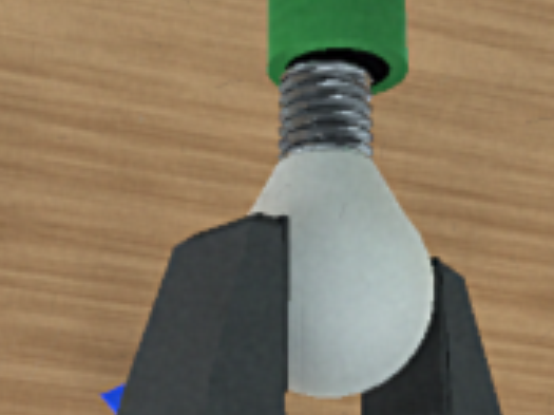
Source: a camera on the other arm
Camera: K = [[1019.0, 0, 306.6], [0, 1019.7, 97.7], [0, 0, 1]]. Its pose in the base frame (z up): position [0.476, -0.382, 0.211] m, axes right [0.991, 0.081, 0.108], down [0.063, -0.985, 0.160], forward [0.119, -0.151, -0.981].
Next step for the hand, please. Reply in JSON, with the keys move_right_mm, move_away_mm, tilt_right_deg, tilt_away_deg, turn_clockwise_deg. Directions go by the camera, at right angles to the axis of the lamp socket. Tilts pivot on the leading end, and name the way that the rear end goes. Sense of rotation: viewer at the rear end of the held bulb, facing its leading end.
{"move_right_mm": 1.6, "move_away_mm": -1.8, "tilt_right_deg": 0, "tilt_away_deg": 0, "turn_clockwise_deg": 0}

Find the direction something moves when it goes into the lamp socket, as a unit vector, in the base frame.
[-0.01, 0.84, -0.54]

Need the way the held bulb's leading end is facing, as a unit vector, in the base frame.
[-0.01, 0.84, -0.54]

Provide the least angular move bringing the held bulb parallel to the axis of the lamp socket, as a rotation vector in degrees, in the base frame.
[0, 0, 0]

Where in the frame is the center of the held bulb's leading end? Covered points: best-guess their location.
[324, 78]

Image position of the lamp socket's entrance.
[337, 71]

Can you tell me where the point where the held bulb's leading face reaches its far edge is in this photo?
[325, 96]

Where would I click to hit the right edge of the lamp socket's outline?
[390, 70]

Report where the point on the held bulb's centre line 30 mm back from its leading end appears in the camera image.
[327, 315]

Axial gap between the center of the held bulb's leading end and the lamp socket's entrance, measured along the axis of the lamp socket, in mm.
0 mm

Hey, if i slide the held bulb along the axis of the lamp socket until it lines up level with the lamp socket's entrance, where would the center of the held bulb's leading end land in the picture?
[324, 77]

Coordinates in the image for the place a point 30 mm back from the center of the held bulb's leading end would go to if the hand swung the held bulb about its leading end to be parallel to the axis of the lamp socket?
[326, 315]
